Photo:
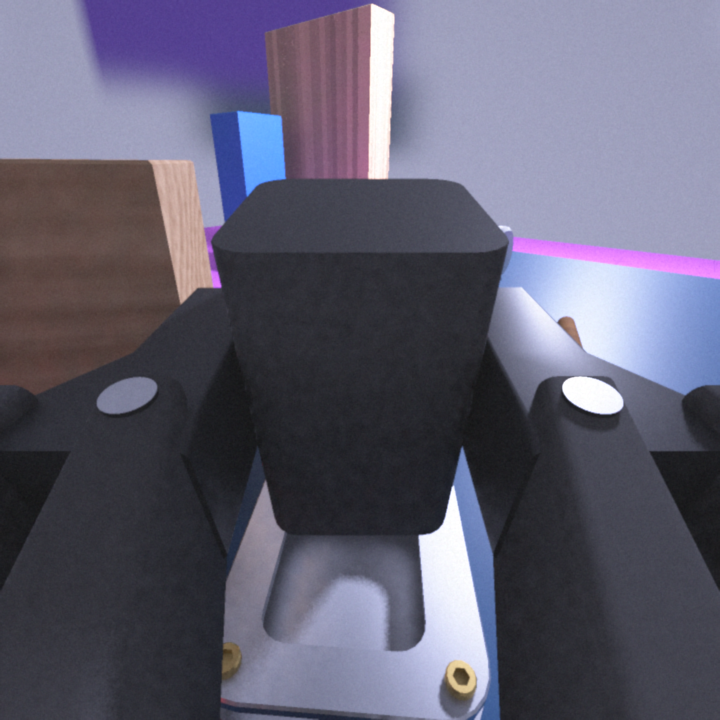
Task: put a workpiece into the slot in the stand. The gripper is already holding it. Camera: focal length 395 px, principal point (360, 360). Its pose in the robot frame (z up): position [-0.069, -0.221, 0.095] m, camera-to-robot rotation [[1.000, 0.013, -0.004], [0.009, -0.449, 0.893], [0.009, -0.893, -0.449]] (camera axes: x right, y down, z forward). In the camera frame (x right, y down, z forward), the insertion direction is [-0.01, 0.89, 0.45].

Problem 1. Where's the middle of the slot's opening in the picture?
(348, 567)
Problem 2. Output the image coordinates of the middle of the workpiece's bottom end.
(360, 462)
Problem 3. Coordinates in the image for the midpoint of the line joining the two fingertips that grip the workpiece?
(359, 339)
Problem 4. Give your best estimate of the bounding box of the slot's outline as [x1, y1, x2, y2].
[254, 506, 428, 654]
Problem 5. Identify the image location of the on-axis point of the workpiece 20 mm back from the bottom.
(360, 379)
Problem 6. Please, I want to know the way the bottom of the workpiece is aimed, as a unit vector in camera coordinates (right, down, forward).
[0.00, 0.80, 0.60]
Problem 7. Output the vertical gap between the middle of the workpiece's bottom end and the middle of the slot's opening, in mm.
24 mm
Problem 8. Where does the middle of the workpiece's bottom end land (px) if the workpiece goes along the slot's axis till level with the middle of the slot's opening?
(358, 551)
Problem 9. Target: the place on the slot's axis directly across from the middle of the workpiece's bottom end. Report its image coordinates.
(347, 477)
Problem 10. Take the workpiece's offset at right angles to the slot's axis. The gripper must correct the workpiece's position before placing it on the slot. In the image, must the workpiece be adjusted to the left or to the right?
To the left
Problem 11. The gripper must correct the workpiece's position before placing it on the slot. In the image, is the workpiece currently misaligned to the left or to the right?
To the right
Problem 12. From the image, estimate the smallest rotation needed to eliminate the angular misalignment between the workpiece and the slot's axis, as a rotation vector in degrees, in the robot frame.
[-10, 0, 0]
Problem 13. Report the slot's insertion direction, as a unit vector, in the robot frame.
[0.00, 0.00, -1.00]
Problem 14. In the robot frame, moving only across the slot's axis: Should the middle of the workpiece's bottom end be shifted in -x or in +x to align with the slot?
-x
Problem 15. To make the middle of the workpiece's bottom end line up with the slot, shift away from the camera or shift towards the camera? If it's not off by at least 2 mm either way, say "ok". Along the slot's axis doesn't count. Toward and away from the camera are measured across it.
Towards
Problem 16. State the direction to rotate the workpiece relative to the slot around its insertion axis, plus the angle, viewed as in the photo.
clockwise, 4°
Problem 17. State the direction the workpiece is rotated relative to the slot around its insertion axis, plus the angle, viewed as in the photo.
counterclockwise, 4°
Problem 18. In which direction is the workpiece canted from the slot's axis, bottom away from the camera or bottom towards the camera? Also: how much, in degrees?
Away, 10 deg
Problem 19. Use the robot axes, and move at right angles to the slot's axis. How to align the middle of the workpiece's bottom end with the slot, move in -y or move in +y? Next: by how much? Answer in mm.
-y, 4 mm
